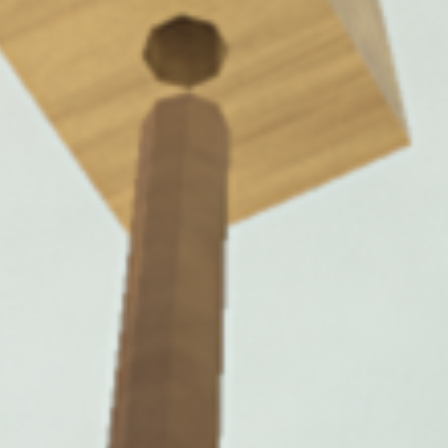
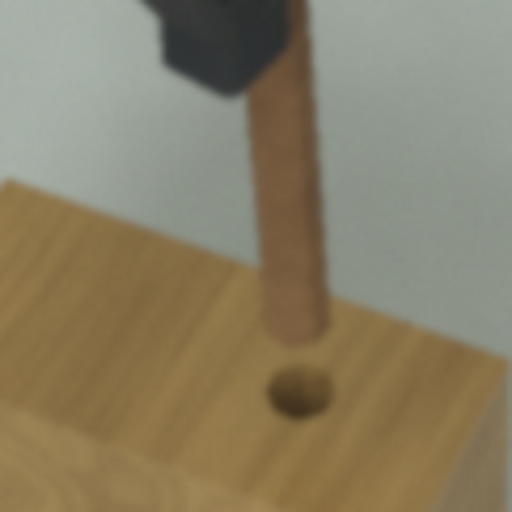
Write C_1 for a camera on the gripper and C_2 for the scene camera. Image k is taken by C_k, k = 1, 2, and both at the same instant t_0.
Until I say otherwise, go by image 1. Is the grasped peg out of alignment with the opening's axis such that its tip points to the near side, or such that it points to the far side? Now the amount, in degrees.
near side, 1 deg
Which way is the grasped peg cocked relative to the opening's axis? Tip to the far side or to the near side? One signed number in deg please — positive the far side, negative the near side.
-1
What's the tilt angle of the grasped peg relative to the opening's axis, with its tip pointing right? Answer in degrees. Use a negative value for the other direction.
3
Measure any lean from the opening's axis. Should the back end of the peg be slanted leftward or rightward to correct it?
It should be slanted rightward.
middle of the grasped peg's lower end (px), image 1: (185, 127)
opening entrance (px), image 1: (185, 52)
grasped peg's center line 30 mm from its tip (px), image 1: (168, 381)
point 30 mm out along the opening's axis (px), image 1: (188, 264)
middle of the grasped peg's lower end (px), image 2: (298, 321)
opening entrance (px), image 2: (300, 391)
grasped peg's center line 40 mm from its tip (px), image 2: (278, 70)
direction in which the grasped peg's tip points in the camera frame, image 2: [0.00, 0.73, 0.69]
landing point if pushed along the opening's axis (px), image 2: (300, 392)
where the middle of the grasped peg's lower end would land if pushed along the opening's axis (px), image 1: (184, 52)
